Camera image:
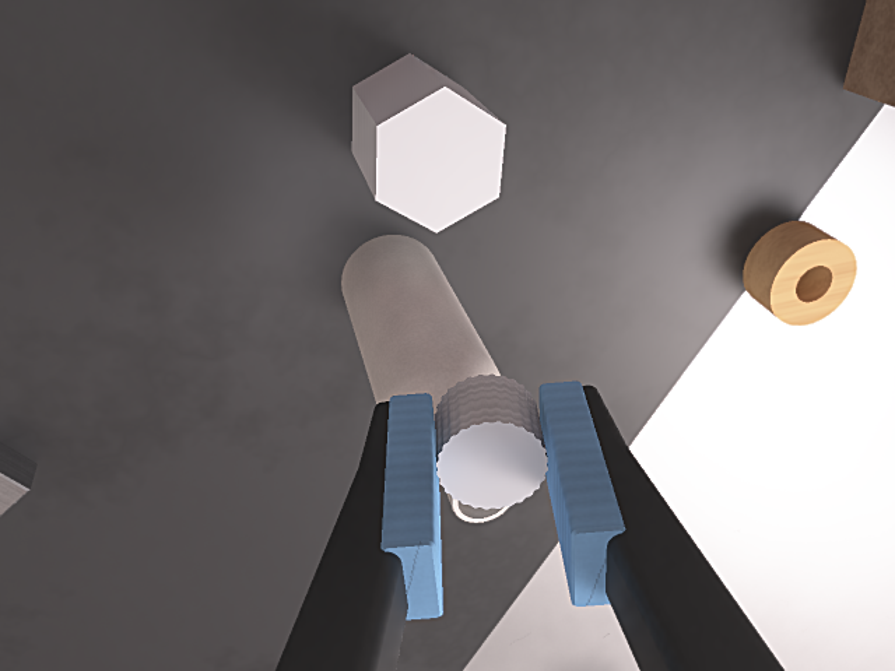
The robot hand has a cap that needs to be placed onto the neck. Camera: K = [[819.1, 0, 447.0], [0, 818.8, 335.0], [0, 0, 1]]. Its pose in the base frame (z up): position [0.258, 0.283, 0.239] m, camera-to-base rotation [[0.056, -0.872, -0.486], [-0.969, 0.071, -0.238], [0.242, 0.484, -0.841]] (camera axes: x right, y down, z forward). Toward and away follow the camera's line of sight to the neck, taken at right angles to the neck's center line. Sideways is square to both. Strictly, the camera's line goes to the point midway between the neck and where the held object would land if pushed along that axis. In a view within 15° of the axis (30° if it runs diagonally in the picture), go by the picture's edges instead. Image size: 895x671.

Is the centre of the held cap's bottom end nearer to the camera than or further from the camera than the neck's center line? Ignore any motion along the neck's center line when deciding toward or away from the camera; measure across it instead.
nearer

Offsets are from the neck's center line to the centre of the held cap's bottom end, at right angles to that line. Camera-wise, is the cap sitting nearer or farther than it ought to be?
nearer

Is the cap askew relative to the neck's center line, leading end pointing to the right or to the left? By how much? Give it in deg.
12° right

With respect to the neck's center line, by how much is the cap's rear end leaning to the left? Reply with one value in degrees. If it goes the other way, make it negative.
+12

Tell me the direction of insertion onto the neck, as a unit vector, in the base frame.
[0.00, 0.00, -1.00]

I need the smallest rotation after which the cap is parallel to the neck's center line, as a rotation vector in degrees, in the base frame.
[12, 1, 0]

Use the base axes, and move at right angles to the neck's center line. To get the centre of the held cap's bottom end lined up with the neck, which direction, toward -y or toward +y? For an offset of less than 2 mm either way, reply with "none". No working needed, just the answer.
-y

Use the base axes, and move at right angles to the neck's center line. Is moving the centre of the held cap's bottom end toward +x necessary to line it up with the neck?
no
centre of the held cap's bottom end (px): (486, 417)
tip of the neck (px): (484, 497)
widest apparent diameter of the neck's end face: 67 px
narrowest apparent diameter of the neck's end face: 49 px
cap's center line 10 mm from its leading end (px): (490, 449)
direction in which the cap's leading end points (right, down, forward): [-0.03, -0.51, 0.86]
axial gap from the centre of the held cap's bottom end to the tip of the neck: 4.3 mm
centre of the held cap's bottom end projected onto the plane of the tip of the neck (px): (480, 405)
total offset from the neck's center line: 24.4 mm
